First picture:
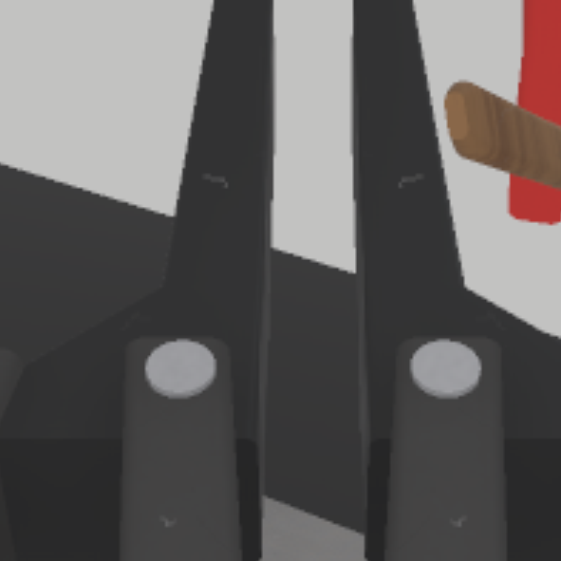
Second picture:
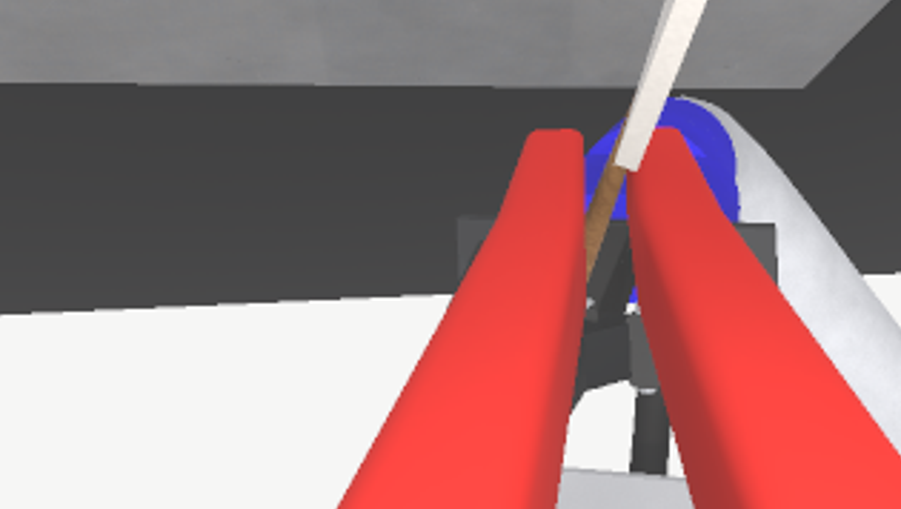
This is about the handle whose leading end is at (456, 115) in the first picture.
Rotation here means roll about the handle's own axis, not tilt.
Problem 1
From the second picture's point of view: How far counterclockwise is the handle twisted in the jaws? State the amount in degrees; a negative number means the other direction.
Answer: -17

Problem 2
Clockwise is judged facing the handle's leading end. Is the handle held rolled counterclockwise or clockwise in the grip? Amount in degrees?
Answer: Counterclockwise, 17°

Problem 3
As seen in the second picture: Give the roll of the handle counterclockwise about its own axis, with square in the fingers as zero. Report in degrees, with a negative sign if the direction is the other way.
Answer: -17
